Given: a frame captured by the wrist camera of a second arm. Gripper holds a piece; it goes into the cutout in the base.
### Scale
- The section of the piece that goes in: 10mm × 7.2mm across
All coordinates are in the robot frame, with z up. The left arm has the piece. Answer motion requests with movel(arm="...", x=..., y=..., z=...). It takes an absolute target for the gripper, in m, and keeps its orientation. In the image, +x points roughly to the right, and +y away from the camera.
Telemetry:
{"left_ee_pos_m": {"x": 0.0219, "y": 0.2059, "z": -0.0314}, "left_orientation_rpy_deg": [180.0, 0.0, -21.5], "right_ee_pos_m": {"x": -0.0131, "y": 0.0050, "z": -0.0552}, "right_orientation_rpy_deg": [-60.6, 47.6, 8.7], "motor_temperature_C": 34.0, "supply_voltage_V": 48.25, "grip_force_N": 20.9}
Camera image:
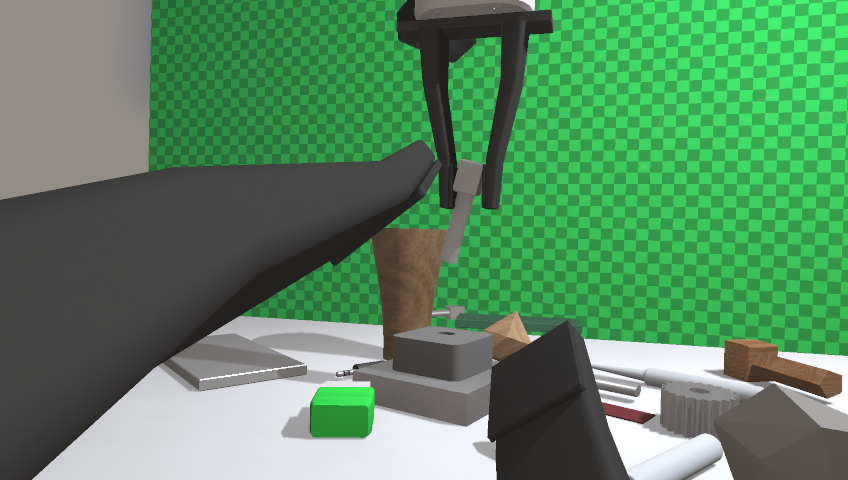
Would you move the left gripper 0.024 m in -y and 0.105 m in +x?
movel(arm="left", x=0.1269, y=0.1819, z=-0.0314)
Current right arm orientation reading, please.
[-60.6, 47.6, 8.7]
